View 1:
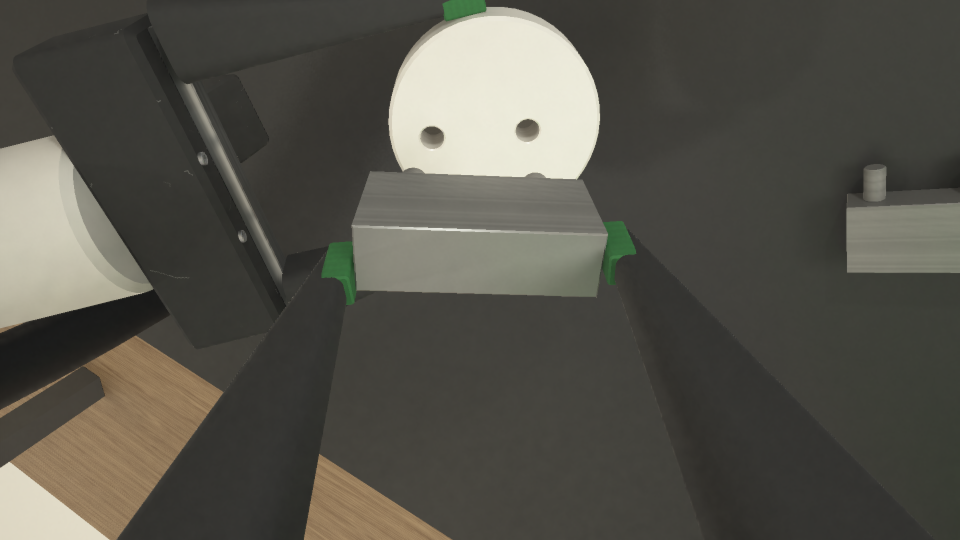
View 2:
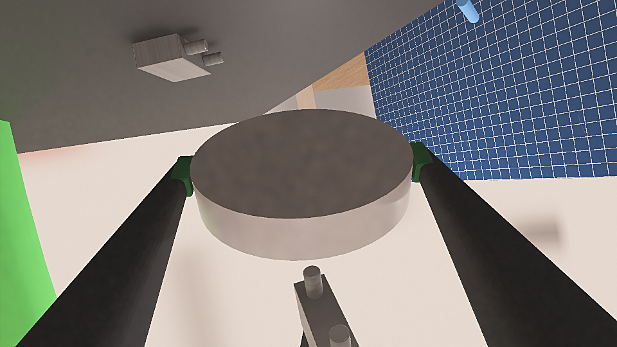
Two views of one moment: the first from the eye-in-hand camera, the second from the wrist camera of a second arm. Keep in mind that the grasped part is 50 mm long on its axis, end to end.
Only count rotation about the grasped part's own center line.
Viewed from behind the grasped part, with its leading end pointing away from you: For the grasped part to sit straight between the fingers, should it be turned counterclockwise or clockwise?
Counterclockwise

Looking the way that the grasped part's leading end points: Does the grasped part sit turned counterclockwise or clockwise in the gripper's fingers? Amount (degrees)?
7 deg clockwise

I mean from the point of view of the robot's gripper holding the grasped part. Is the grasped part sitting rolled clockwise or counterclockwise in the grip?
Clockwise

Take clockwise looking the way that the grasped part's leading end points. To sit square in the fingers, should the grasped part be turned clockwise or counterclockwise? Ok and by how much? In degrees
7 deg counterclockwise

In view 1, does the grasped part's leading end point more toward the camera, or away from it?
Away
